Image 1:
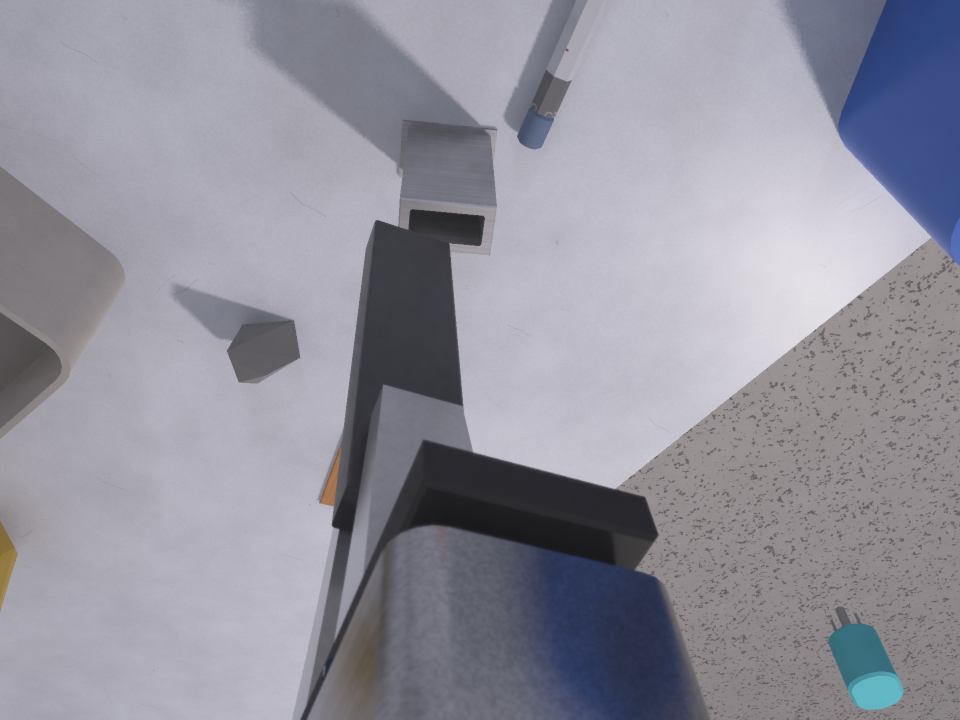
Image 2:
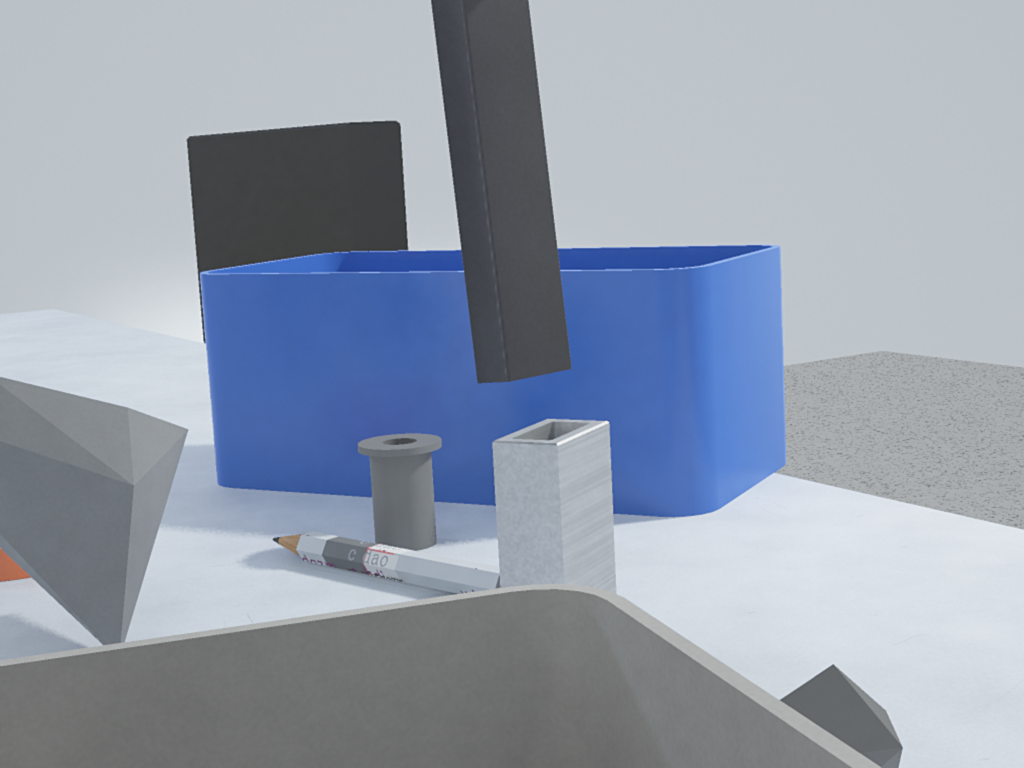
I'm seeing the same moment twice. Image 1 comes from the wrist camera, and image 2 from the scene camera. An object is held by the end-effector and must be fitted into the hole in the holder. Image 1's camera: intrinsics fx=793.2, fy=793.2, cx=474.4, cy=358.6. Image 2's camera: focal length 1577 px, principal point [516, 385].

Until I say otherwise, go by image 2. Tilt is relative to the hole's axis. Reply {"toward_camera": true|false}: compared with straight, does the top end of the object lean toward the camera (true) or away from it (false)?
{"toward_camera": false}

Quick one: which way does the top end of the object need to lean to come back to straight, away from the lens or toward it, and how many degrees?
Toward the lens, 4°
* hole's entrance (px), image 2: [552, 430]

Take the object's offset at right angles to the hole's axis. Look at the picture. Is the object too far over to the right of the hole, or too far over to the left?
left

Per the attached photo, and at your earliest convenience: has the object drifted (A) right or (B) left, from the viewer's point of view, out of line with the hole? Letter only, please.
B
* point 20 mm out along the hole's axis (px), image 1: [445, 265]
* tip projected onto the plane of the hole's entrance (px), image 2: [528, 439]

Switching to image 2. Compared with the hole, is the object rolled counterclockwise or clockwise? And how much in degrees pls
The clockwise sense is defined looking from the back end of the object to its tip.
15° clockwise
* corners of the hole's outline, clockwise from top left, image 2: [510, 438], [552, 421], [591, 422], [551, 440]
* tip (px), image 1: [407, 247]
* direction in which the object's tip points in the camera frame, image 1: [-0.06, -0.54, 0.84]
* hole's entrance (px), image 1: [446, 227]
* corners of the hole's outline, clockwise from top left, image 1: [409, 208], [485, 215], [481, 246], [407, 239]
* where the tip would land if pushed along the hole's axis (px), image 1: [410, 222]
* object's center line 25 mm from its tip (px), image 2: [511, 258]

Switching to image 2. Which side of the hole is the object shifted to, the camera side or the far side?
The camera side, 9 mm.

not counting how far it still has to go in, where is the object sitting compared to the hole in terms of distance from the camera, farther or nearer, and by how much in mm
nearer, 9 mm
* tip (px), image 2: [525, 376]

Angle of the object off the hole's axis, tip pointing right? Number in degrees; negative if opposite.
4
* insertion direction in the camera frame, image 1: [-0.02, -0.62, 0.79]

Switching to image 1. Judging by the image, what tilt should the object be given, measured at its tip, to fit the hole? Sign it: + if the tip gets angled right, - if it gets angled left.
2°

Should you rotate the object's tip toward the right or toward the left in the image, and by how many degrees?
Toward the right, 2°
